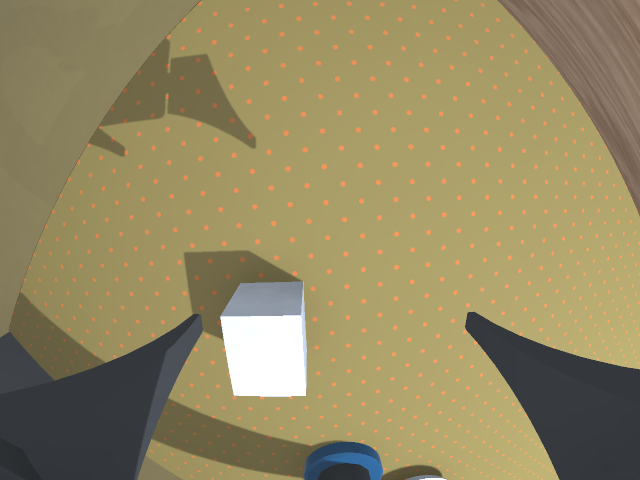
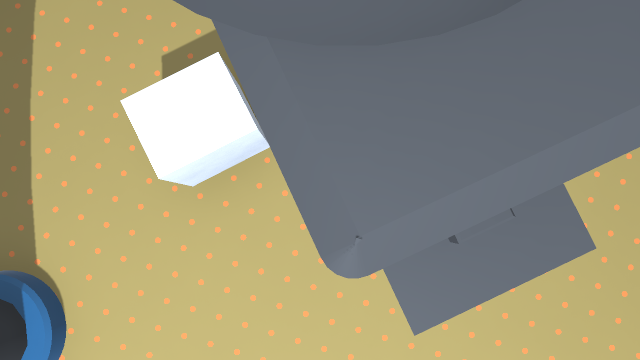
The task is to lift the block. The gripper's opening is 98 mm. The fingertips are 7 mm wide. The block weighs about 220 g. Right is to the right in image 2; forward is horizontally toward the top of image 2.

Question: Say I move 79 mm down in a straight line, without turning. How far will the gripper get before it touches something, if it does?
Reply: All the way
